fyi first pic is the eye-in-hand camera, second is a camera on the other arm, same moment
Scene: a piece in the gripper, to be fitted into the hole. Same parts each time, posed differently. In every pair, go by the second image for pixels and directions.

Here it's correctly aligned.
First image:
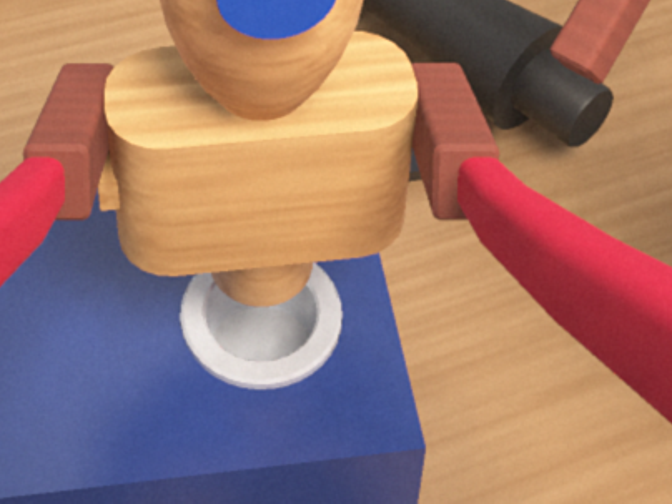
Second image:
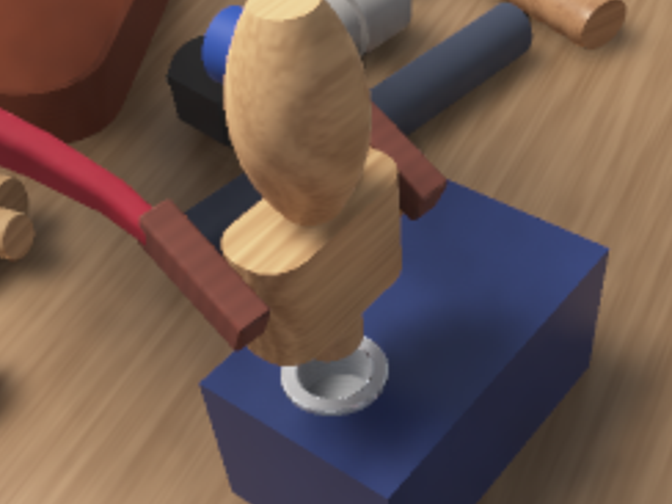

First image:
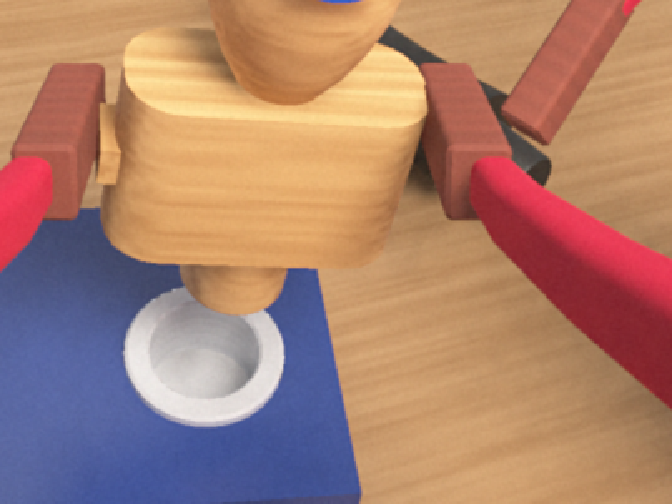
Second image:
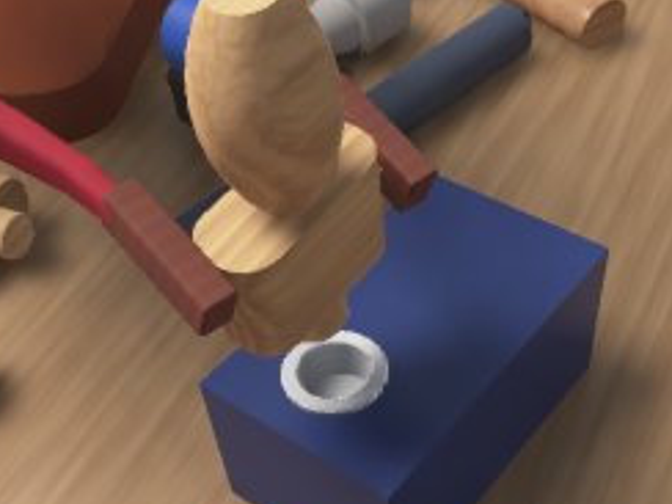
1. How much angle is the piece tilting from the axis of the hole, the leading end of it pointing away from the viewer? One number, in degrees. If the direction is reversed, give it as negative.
6.1
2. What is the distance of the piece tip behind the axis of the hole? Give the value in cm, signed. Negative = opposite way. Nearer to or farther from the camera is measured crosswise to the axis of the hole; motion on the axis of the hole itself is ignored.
-0.04
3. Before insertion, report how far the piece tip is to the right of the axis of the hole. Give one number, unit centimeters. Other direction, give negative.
-0.23
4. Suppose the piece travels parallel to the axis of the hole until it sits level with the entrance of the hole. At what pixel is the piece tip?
[321, 372]
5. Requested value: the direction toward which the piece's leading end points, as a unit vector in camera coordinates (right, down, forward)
[0.09, 0.53, 0.85]
